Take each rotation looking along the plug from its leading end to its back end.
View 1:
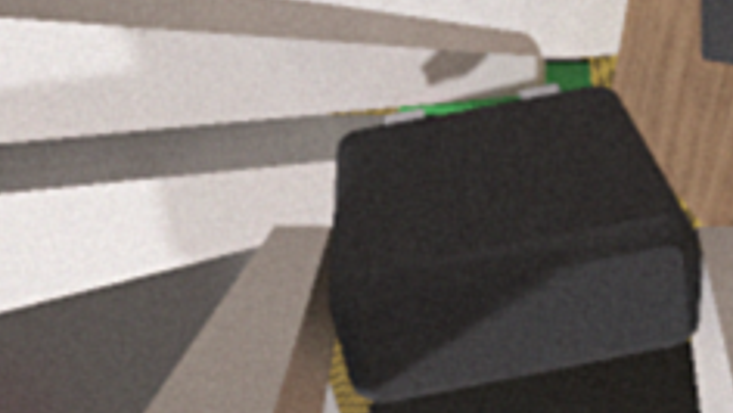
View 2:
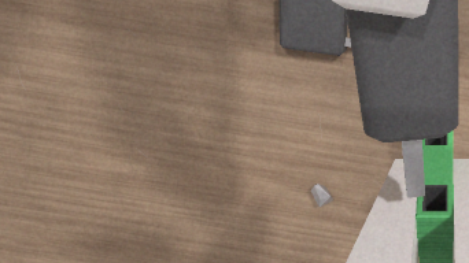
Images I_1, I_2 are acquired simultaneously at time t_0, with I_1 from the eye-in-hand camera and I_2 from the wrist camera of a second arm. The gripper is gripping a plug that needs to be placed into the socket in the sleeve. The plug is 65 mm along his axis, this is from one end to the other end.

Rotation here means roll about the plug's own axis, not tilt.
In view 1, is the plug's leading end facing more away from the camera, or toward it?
away

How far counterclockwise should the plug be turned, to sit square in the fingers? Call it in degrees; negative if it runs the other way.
8
